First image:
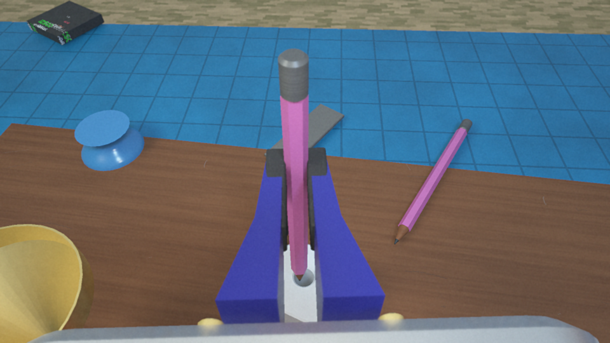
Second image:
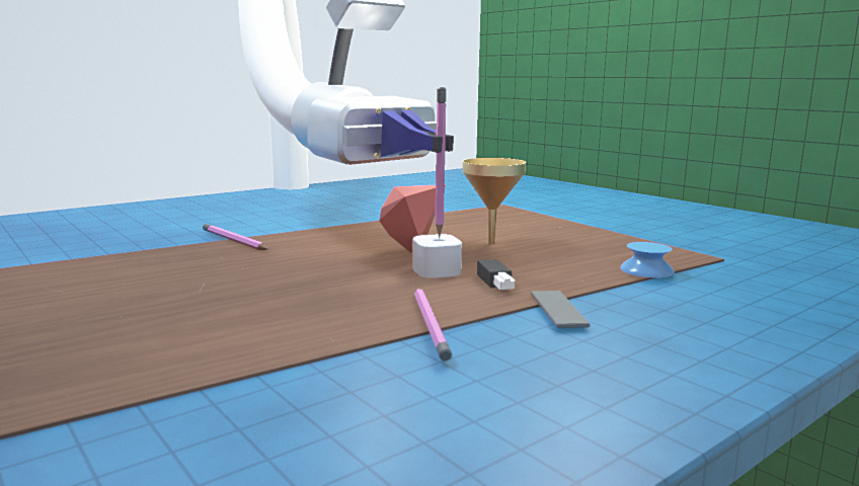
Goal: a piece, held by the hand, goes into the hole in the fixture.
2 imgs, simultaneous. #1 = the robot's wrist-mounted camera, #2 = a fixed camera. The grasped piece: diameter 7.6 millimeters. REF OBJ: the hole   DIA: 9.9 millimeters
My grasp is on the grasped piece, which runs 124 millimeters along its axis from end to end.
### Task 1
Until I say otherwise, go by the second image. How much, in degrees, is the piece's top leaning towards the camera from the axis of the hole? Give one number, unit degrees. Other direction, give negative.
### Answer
0

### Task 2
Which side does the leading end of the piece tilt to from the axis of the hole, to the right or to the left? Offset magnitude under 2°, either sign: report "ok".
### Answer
ok

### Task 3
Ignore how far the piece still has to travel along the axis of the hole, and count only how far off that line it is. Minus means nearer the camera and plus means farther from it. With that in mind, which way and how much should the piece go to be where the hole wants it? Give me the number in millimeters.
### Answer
-3.0 mm

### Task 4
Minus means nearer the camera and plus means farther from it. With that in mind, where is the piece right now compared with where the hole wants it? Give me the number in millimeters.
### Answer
+3.0 mm

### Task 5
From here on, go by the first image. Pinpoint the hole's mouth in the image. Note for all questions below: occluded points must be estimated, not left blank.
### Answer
(303, 276)

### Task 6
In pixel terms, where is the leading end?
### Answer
(299, 280)

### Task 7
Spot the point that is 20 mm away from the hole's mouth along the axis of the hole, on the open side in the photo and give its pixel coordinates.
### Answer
(303, 256)

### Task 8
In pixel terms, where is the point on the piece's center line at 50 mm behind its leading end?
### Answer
(298, 223)

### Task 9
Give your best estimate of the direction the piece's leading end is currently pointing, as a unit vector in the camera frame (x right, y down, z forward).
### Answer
[0.02, 0.64, 0.77]

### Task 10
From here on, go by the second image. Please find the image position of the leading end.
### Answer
(439, 238)

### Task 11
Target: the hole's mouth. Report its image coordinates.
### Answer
(439, 239)

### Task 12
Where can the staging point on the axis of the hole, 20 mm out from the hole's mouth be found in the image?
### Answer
(439, 216)

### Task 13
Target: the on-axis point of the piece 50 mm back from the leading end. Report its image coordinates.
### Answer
(440, 179)

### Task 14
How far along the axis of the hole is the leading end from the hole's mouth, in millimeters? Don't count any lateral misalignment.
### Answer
0.5 mm

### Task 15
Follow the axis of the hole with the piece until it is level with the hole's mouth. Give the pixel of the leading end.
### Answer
(439, 239)

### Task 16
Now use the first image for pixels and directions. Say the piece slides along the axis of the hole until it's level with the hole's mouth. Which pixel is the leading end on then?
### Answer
(299, 280)
